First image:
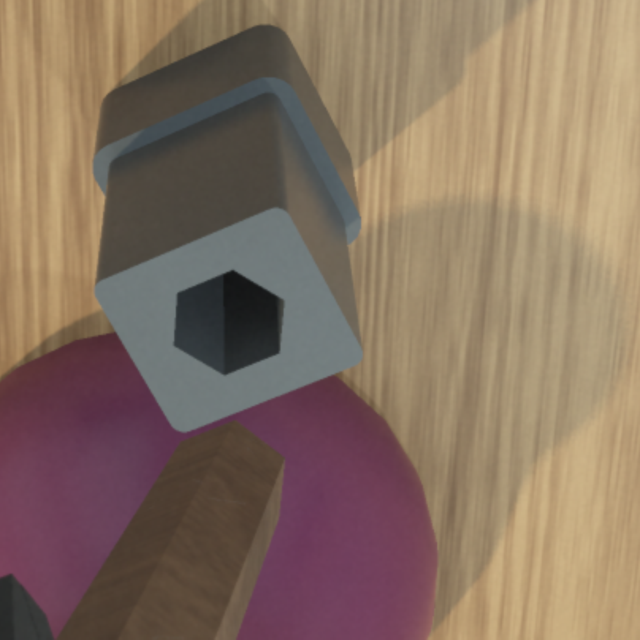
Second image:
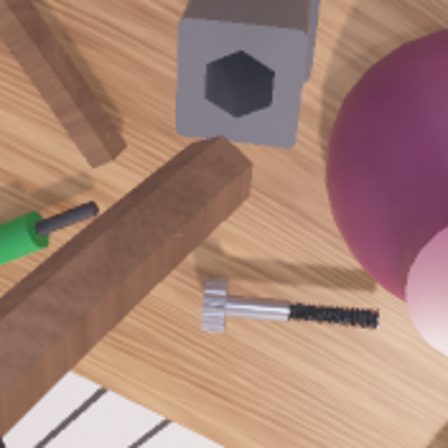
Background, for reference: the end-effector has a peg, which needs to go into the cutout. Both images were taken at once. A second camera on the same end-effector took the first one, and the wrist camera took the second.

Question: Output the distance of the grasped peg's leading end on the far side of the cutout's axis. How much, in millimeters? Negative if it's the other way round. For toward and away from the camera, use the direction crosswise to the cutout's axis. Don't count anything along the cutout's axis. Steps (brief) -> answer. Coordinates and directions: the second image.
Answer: The second image: tip at (220, 169), cutout at (239, 84)
The first image: tip at (229, 479), cutout at (228, 323)
Let g be the gap along the axis, d the offset away from the second image's camera, and s the offset to the right in the second image
s ≈ 0.0 mm
In the second image it looks 12.6 mm out along the axis: 0.45 g + 0.89 d = 12.6
In the first image it looks -0.1 mm across the axis (right is positive): -0.95 d + 0.31 s = -0.1
Solving: g = 27.8 mm, d = 0.1 mm
So: +0.1
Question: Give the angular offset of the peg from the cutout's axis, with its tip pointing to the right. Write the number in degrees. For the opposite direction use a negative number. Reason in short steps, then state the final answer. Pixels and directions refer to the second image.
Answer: Tip at (220, 169)
30 mm back along its center line: (100, 274)
If it were straight, that would be at (190, 303)
The difference has a component of 95.3 px to the left
At about 8.47 px/mm, that's 95.3 / 8.47 = 11.3 mm
Its back end leans asin(11.3 / 30) = 22° that way, so its tip points to the right
So: +22
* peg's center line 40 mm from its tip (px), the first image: (157, 627)
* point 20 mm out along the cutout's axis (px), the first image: (230, 431)
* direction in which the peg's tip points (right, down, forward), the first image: [0.22, -0.03, 0.97]
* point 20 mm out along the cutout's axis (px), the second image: (226, 142)
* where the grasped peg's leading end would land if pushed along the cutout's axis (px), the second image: (239, 85)
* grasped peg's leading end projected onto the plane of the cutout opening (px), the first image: (227, 323)
